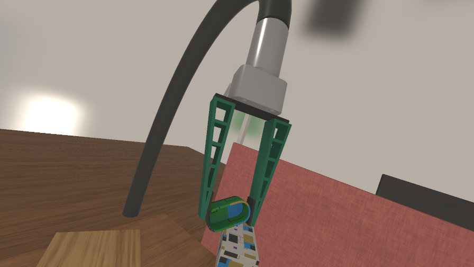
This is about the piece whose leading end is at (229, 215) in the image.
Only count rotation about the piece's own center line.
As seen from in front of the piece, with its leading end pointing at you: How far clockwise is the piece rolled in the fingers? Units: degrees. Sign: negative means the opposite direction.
-25

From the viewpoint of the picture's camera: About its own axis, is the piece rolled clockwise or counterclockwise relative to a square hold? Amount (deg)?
counterclockwise, 25 degrees

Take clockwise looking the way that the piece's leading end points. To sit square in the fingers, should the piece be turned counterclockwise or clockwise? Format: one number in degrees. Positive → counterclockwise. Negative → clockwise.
25

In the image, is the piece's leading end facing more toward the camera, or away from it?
toward

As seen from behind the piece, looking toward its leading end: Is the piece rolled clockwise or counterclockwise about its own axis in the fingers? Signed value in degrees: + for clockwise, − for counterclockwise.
25
